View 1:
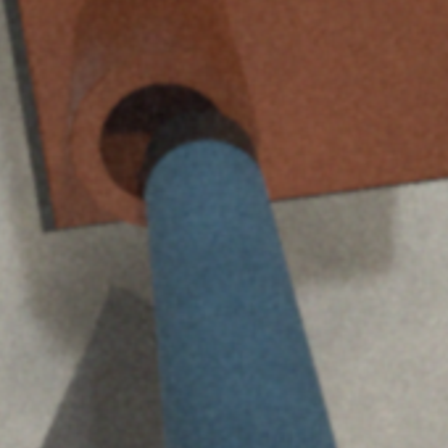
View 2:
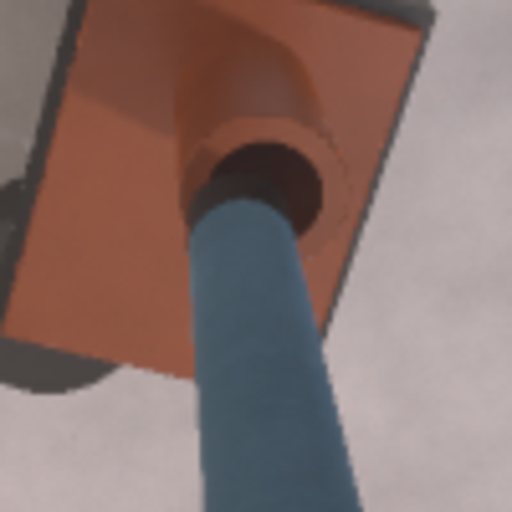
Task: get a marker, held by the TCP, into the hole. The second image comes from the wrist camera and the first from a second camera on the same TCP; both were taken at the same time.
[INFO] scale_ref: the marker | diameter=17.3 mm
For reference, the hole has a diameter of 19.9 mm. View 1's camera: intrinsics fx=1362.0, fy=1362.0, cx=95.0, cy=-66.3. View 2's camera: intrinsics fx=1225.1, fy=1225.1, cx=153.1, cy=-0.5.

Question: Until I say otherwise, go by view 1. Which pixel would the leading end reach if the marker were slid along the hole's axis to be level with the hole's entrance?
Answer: (199, 160)
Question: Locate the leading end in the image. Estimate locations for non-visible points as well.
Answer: (199, 161)
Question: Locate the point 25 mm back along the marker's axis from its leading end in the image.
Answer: (213, 240)
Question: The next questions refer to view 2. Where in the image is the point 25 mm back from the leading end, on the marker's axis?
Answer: (248, 290)
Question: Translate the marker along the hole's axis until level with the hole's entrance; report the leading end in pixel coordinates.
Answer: (237, 216)
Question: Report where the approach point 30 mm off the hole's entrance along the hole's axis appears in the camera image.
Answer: (282, 282)
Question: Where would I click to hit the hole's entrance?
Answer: (264, 195)
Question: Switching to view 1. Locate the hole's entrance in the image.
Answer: (164, 144)
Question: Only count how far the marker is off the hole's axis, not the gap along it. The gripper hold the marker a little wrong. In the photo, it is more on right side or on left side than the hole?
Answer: Right side
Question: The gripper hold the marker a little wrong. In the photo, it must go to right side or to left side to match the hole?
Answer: Left side
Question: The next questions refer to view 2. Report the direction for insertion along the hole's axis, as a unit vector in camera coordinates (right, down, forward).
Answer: [0.00, -0.26, 0.97]
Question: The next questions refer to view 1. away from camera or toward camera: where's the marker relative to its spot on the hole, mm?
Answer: away from camera, 3 mm
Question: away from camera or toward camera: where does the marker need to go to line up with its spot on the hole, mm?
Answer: toward camera, 3 mm
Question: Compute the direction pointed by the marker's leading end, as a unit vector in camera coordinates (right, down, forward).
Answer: [0.00, -0.26, 0.97]
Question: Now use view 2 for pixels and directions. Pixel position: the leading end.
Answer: (237, 217)
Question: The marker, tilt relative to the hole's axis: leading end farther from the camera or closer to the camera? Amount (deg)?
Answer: 0°
